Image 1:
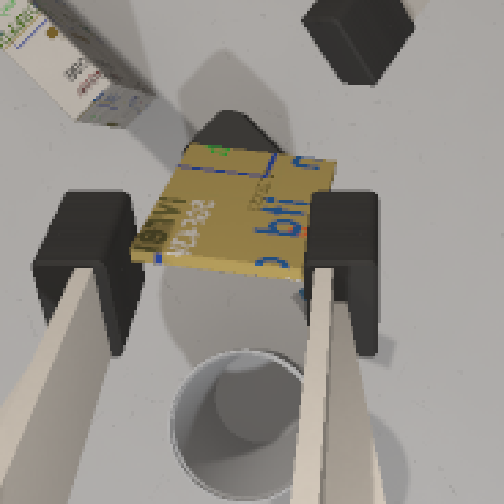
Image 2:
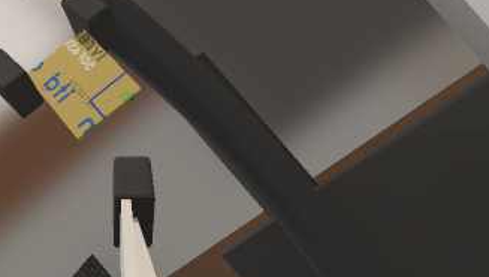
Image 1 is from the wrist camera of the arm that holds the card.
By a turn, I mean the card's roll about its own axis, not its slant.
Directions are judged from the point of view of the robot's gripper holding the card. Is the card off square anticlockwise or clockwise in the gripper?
Clockwise
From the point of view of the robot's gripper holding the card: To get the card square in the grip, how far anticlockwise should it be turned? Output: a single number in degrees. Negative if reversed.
+5
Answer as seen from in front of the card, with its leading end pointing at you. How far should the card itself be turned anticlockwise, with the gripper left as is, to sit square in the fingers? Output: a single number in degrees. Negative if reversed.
-5
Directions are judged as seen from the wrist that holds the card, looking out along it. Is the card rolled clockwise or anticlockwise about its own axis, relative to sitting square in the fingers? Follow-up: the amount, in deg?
5° clockwise
